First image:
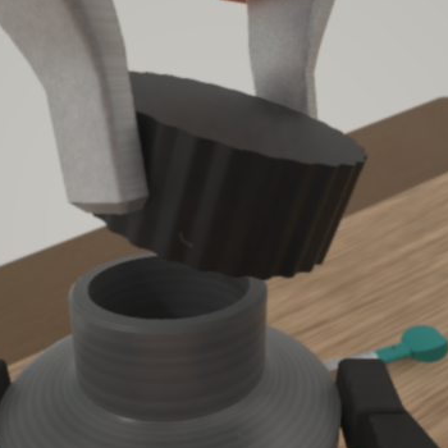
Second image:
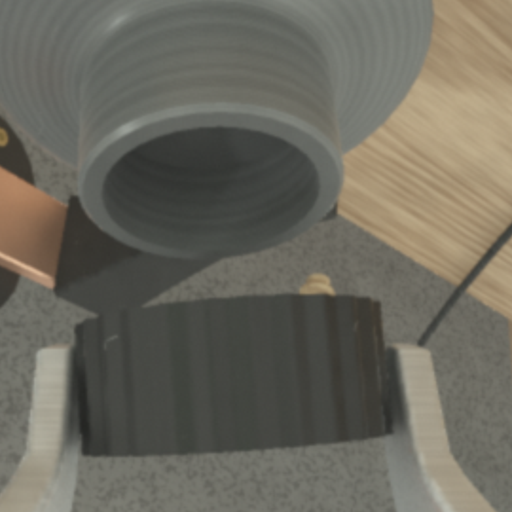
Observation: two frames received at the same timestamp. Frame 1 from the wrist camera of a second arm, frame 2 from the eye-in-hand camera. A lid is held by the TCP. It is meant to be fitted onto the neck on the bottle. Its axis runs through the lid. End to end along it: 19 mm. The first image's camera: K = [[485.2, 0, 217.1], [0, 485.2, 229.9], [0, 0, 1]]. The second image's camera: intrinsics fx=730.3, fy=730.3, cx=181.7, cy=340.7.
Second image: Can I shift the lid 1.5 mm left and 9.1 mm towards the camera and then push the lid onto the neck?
No. Swing the lid's tail end 17° towards the camera, pivoting on its leading end. Then make that move, and slide it straight on.
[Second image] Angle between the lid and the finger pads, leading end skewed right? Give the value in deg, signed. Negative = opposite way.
-4
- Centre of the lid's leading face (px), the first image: (208,209)
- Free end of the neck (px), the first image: (169,282)
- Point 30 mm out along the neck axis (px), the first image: (165,137)
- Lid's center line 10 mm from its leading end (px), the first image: (222,161)
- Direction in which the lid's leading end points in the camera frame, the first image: [-0.26, 0.87, 0.42]
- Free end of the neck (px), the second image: (210,197)
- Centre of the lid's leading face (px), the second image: (225,319)
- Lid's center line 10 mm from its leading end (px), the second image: (230,382)
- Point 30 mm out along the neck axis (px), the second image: (218,379)
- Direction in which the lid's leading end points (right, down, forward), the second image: [-0.07, -0.99, 0.09]
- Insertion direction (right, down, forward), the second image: [-0.02, -0.92, 0.38]
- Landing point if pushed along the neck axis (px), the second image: (221,227)
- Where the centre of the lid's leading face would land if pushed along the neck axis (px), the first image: (209,289)
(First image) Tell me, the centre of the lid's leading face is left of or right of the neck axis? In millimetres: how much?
Right, 8.1 mm
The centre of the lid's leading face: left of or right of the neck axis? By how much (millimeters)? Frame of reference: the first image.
Right, 8.1 mm
